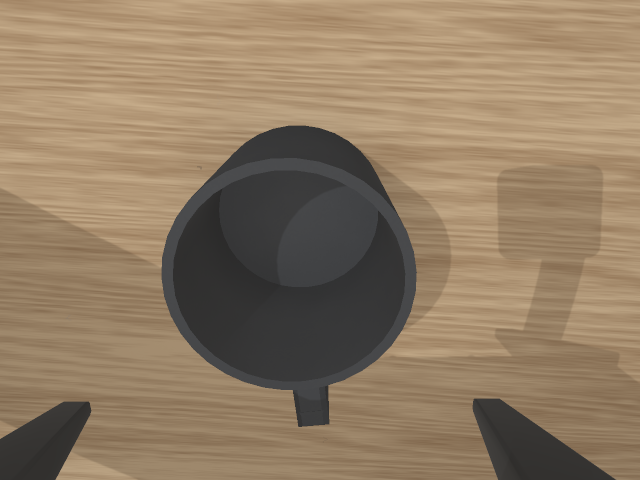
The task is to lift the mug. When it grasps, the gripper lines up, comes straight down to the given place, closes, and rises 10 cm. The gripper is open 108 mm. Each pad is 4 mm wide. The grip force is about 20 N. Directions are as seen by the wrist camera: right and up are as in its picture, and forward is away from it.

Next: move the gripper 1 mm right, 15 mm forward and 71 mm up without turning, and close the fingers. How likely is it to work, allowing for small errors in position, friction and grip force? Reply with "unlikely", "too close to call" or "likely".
unlikely

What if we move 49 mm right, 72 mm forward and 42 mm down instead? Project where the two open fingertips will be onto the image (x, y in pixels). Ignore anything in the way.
(283, 446) and (533, 444)

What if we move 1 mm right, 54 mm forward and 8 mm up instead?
(159, 337) and (432, 335)
